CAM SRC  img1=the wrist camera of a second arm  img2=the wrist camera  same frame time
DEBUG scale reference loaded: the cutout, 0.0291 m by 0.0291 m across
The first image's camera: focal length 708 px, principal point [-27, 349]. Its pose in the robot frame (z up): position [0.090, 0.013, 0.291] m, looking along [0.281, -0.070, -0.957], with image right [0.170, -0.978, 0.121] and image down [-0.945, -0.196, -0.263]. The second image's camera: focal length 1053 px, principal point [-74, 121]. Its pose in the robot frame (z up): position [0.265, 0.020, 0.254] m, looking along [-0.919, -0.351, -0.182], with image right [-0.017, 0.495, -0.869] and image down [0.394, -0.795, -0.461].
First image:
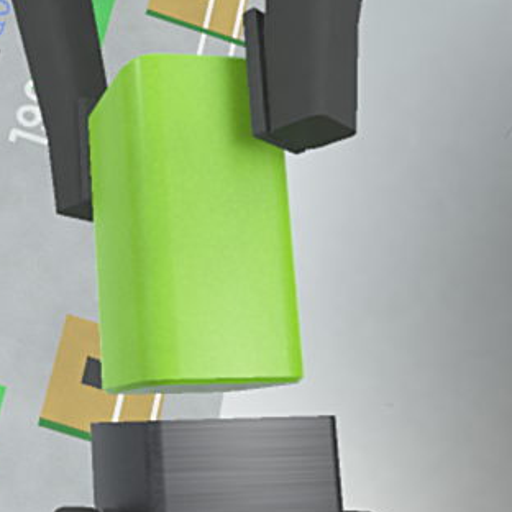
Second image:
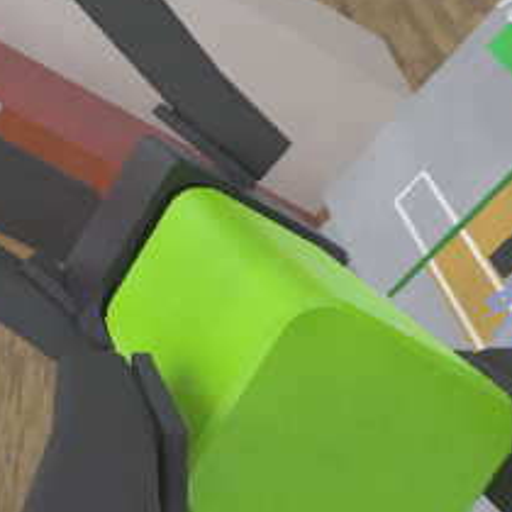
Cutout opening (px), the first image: [200, 419]
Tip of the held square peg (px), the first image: [196, 389]
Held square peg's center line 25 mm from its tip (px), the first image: [187, 251]
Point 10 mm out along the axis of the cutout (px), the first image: [197, 363]
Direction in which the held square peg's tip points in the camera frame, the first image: [0.03, 0.99, -0.12]
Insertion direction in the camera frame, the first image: [0.03, 0.99, -0.11]
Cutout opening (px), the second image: [212, 291]
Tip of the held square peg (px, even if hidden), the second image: [218, 295]
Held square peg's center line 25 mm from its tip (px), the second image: [264, 354]
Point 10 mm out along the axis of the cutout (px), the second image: [227, 311]
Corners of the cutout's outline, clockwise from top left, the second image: [180, 168], [340, 258], [242, 410], [86, 323]
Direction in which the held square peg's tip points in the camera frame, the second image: [0.03, -0.14, 0.99]
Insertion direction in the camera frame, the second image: [0.04, -0.14, 0.99]
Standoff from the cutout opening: 5.3 mm
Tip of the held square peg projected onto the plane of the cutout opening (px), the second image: [211, 285]
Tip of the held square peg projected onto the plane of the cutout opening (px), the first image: [198, 419]
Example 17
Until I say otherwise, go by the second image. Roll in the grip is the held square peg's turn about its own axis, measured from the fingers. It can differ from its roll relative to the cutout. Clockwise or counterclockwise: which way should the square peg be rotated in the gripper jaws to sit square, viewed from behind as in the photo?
Counterclockwise
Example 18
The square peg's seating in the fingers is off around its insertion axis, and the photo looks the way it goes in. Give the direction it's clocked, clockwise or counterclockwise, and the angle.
clockwise, 30.4°
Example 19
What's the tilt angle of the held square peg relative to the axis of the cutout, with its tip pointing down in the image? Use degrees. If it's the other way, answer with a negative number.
-0.2
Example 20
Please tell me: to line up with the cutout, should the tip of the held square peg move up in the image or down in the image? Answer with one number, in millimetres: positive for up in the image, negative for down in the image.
-0.9
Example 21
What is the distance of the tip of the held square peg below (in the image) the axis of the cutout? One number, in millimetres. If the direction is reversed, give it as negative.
-0.9
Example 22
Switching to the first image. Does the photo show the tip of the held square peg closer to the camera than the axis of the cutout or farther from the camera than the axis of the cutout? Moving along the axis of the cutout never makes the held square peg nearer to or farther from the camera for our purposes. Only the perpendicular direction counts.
Closer
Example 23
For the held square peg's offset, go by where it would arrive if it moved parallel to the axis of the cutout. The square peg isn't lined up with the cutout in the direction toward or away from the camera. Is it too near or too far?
Too near
